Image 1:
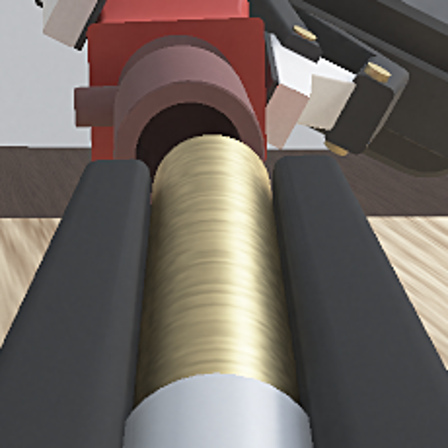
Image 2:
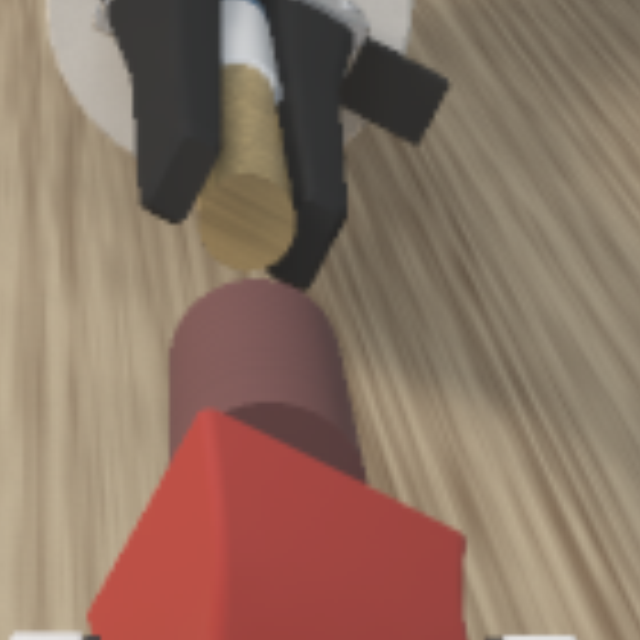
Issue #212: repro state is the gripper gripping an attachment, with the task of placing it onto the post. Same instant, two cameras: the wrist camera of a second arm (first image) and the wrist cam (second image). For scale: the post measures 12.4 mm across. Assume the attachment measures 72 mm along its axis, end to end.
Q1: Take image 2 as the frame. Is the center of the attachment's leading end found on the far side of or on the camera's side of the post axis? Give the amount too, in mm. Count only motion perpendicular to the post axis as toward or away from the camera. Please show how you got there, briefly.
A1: Image 2: leading end at (254, 359), post at (246, 222)
Image 1: leading end at (189, 155), post at (211, 190)
Let g be the gap along the axis, d the offset away from image 2's camera, and s the offset to the right in image 2
s ≈ -0.3 mm
In image 2 it looks 13.8 mm out along the axis: 0.38 g + 0.93 d = 13.8
In image 1 it looks 4.4 mm out along the axis: 0.38 g - 0.78 d + 0.49 s = 4.4
Solving: g = 23.1 mm, d = 5.4 mm
=> 5.4 mm to the far side
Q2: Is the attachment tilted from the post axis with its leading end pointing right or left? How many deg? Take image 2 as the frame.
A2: 1° left
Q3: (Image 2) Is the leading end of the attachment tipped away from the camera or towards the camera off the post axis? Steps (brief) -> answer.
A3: Leading end at (254, 359)
30 mm back along its center line: (275, 568)
If it were straight, that would be at (267, 536)
The difference has a component of 33.7 px away from the camera
At about 11.63 px/mm, that's 33.7 / 11.63 = 2.9 mm
Its back end leans asin(2.9 / 30) = 6° that way, so its leading end points towards the camera
=> towards
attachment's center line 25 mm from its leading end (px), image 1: (179, 105)
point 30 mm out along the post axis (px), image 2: (255, 339)
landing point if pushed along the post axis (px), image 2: (247, 265)
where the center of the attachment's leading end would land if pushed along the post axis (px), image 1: (187, 234)
